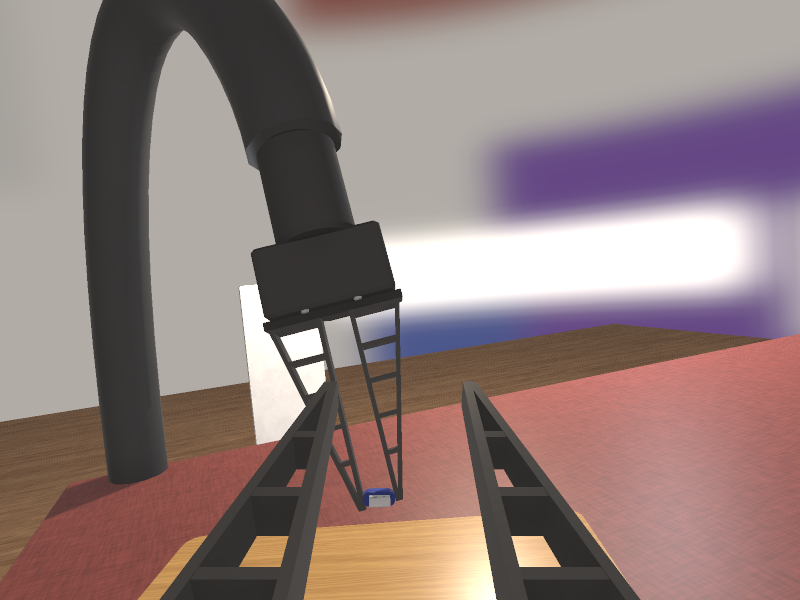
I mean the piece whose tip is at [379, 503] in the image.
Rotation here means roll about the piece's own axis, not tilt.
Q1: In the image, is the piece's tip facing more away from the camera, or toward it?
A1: toward

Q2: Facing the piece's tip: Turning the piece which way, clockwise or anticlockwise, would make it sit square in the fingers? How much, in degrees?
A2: anticlockwise, 14°
